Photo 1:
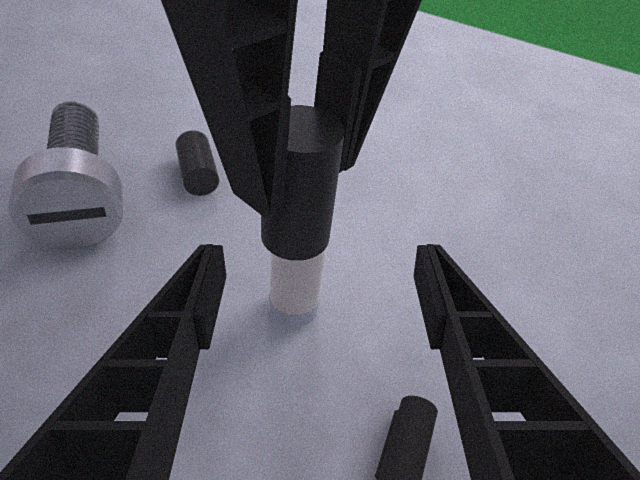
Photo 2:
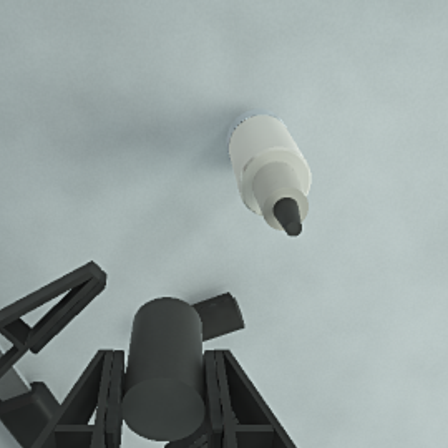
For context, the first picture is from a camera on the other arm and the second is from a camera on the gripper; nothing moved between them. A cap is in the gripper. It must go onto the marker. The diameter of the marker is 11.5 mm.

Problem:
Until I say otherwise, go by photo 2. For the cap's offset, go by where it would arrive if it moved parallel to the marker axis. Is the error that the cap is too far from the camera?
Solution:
Yes

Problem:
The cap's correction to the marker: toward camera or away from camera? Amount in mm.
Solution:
Toward camera, 16 mm.

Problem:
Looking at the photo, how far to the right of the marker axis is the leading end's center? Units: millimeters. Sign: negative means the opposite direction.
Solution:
-30

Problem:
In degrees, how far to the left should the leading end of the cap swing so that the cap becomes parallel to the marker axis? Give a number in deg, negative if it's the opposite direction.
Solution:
1

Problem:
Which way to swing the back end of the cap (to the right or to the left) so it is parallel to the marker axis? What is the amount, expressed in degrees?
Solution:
1 deg right

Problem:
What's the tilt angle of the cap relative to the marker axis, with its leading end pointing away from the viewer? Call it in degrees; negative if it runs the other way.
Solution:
0

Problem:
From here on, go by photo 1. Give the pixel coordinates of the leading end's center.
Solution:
(295, 235)

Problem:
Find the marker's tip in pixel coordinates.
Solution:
(307, 160)

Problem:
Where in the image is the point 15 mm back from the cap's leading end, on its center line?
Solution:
(299, 185)

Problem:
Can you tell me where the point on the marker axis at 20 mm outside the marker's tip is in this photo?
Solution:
(314, 96)

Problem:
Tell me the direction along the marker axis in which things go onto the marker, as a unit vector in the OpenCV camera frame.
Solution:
[-0.10, 0.70, 0.71]

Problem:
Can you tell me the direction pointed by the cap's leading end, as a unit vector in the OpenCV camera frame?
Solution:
[-0.08, 0.69, 0.72]

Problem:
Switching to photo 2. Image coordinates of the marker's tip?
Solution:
(294, 229)

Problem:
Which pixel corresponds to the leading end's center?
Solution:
(167, 326)

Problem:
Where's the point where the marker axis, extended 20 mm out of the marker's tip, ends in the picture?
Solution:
(312, 273)

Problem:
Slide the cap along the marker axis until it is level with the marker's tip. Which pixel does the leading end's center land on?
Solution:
(167, 317)

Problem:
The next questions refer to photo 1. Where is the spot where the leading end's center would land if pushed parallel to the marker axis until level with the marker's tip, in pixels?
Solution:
(294, 248)
